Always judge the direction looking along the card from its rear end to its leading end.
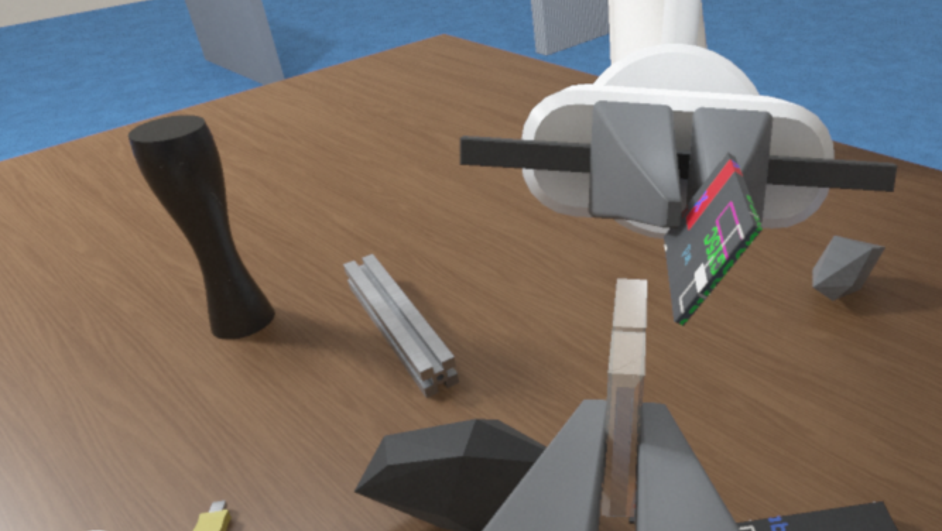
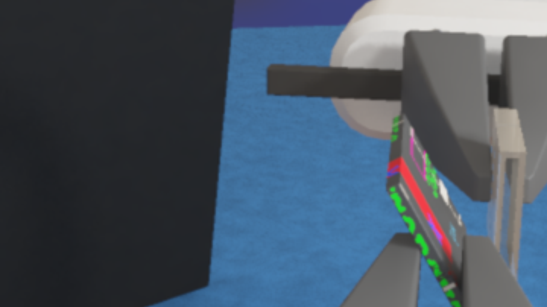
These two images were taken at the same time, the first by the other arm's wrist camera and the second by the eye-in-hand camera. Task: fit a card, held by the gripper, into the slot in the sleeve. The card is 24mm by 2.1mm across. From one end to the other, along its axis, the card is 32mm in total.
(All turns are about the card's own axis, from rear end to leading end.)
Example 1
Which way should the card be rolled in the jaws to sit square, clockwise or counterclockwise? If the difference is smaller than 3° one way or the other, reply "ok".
Clockwise

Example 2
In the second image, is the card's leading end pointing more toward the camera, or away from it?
Away

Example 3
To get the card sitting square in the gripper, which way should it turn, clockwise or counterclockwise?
Clockwise
